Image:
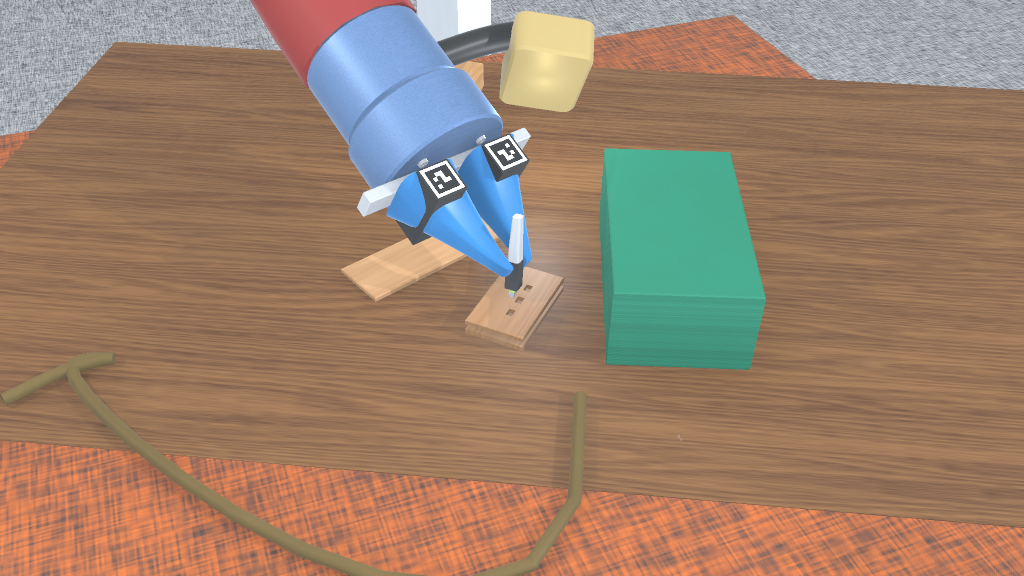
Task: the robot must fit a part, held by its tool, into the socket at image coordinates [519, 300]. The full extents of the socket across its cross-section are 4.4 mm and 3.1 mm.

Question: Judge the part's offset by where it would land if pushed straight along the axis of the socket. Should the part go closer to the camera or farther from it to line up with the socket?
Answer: Closer
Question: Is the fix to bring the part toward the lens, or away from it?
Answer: Toward the lens, 1 mm.
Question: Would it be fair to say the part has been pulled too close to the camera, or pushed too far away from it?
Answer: pushed
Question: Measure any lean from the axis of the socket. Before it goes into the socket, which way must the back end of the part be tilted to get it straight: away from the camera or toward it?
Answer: The back end must be tilted 7° toward the camera.
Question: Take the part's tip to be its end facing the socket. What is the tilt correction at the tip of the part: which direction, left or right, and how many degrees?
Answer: Right, 2°
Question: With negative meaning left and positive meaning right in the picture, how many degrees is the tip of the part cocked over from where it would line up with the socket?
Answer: -2°
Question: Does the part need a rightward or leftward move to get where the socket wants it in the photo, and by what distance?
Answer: Rightward, 3 mm
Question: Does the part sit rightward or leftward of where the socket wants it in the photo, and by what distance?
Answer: Leftward, 3 mm
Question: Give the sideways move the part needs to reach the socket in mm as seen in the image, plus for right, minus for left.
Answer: +3 mm
